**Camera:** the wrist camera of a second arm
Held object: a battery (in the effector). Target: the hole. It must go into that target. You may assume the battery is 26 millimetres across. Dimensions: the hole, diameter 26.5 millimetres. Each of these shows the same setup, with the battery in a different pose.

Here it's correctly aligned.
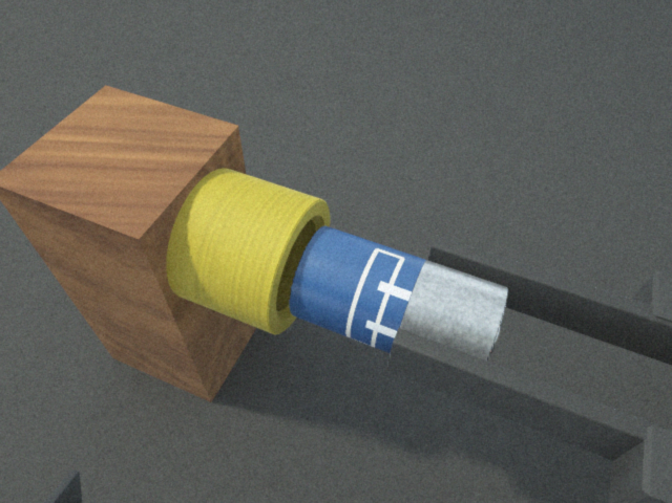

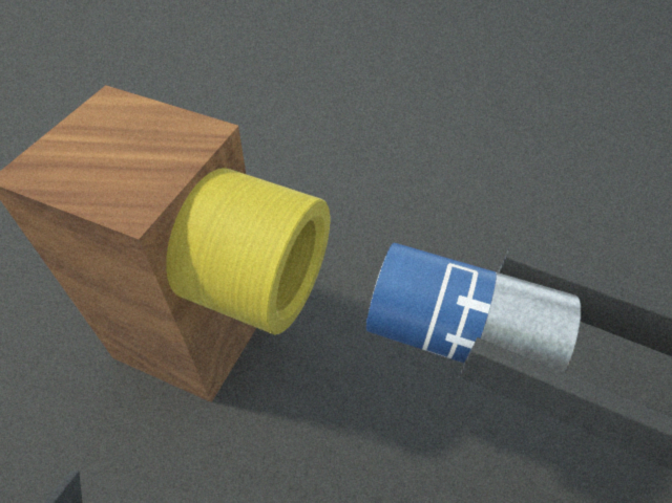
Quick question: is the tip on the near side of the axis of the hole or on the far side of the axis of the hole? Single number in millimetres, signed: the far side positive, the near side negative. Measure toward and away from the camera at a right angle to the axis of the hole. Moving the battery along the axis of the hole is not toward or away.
9.0
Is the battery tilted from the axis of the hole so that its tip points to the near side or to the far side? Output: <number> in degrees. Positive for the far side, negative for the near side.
-2

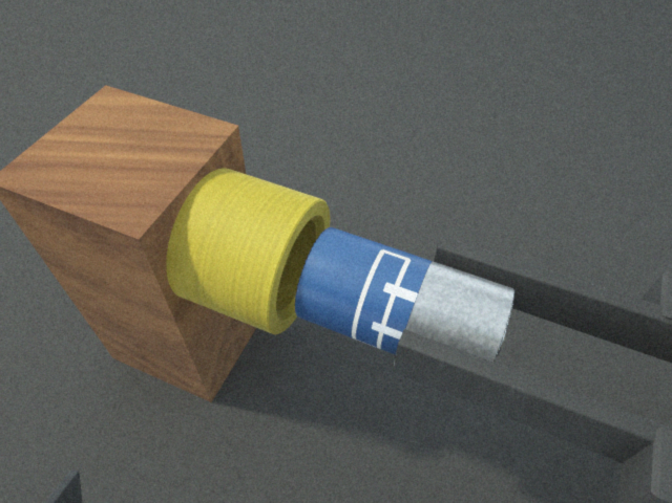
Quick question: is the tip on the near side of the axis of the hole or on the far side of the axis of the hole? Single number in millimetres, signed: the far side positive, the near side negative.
0.1
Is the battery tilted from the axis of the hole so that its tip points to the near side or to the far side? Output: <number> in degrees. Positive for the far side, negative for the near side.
0

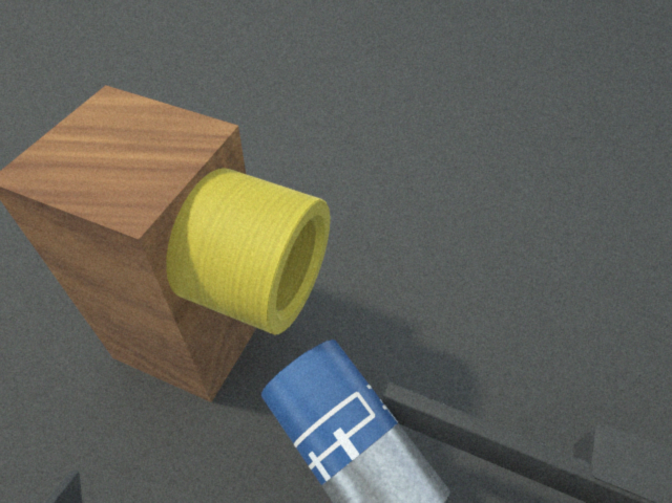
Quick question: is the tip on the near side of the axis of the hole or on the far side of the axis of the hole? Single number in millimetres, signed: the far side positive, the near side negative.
12.4
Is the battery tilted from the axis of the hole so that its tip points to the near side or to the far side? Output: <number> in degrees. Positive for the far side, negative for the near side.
3

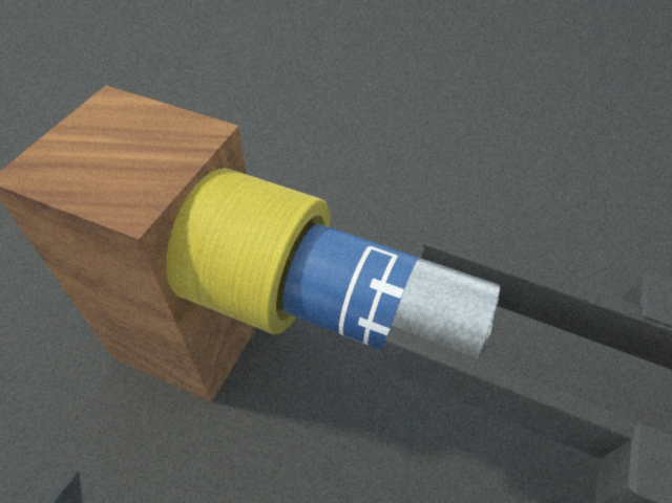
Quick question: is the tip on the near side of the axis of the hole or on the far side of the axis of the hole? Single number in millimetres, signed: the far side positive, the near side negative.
0.0
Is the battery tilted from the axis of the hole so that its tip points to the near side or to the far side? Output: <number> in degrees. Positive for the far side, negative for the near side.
0

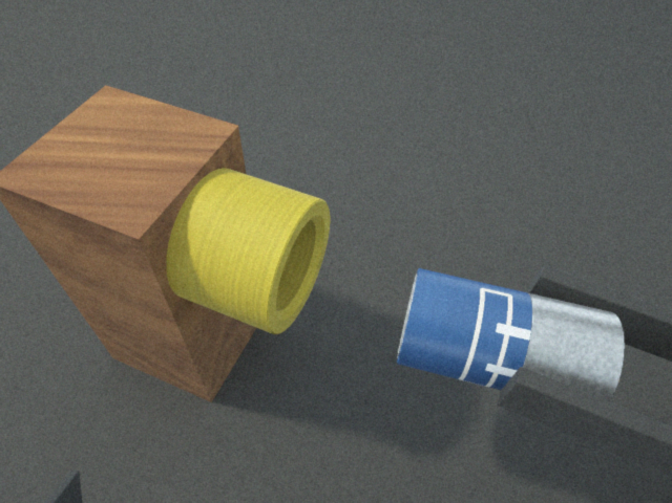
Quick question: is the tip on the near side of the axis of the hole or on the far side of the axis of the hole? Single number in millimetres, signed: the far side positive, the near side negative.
3.8
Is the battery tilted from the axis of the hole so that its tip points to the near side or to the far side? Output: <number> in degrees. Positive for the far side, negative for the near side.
-5

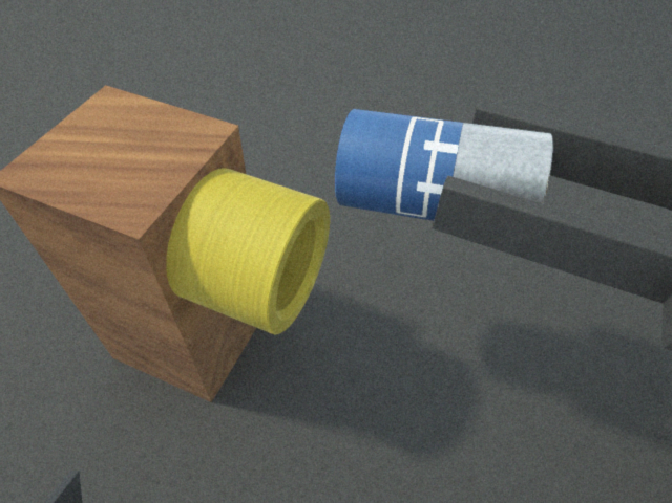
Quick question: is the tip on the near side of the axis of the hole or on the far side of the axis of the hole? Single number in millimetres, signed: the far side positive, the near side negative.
1.3
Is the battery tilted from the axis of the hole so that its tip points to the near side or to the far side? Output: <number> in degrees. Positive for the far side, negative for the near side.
-2

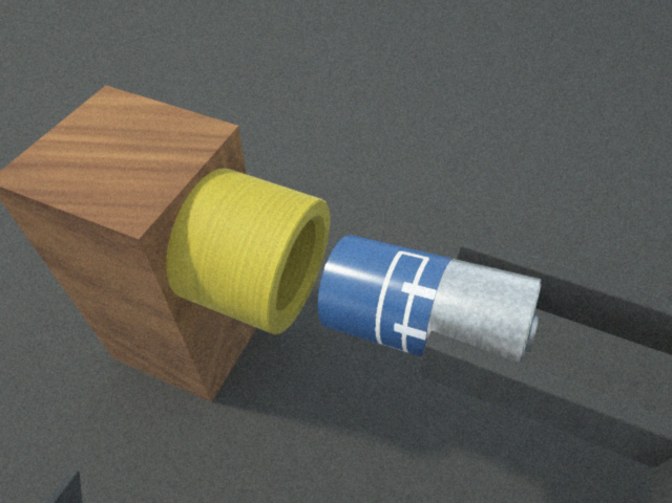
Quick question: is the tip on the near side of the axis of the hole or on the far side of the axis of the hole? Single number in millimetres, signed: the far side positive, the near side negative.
2.5
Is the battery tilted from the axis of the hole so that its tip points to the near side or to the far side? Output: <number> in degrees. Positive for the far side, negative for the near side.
9
